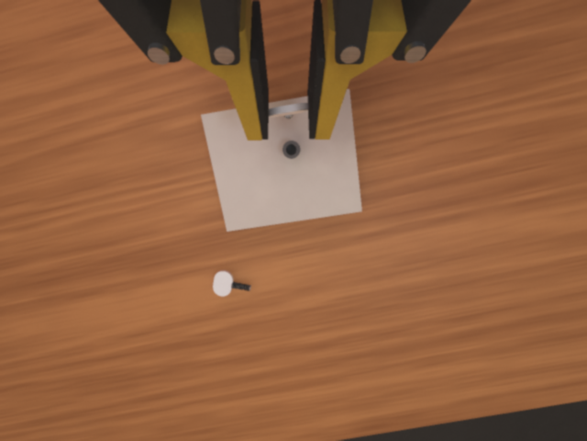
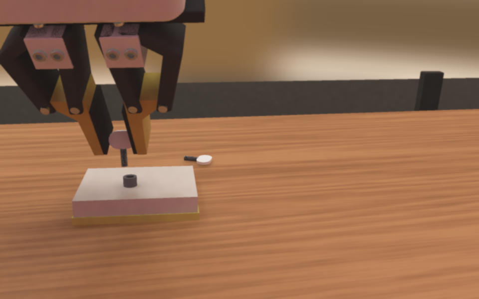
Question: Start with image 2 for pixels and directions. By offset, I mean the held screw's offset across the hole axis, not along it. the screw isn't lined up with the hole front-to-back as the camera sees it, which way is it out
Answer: forward, toward the camera
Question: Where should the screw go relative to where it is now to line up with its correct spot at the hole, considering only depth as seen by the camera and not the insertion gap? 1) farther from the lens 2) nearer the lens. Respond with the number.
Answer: 1
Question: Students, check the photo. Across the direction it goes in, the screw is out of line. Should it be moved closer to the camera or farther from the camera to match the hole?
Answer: Farther
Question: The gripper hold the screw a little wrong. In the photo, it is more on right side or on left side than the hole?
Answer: Left side
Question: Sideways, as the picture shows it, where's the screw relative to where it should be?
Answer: Too far left
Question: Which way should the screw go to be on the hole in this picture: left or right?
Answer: right
